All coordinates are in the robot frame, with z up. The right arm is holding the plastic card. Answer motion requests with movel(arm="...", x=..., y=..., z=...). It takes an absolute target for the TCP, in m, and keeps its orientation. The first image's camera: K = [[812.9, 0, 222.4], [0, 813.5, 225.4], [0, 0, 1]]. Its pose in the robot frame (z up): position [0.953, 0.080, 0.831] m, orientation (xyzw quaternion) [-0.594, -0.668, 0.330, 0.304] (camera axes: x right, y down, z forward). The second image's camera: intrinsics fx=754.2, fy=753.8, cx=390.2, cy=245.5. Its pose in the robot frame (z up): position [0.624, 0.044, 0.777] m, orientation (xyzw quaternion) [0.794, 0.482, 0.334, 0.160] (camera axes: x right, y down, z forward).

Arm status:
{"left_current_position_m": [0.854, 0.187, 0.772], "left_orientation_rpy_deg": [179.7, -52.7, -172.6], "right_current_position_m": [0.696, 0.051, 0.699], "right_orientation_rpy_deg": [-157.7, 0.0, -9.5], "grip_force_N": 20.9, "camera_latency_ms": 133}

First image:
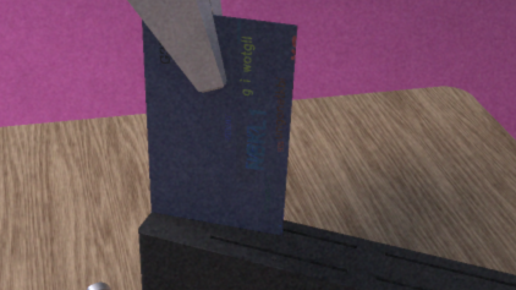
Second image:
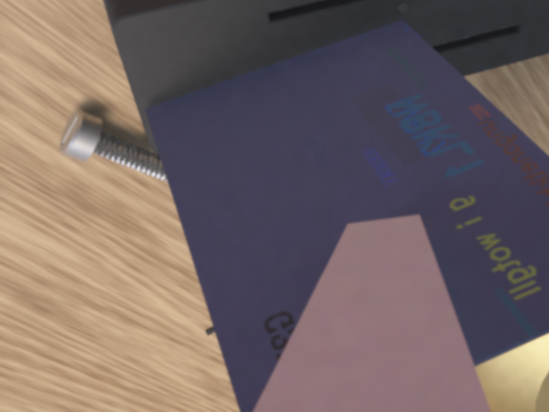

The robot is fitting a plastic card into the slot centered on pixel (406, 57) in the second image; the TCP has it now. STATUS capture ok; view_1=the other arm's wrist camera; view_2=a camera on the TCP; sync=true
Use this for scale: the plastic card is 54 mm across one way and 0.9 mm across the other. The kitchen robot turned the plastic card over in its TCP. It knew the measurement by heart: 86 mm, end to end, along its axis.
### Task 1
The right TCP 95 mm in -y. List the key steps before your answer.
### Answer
Now at [0.696, 0.051, 0.699]
Move by [0.000, -0.095, 0.000]
x: 0.696 + 0.000 = 0.696
y: 0.051 - 0.095 = -0.044
z: 0.699 + 0.000 = 0.699
So: movel(arm="right", x=0.696, y=-0.044, z=0.699)

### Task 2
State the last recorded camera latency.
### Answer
133 ms
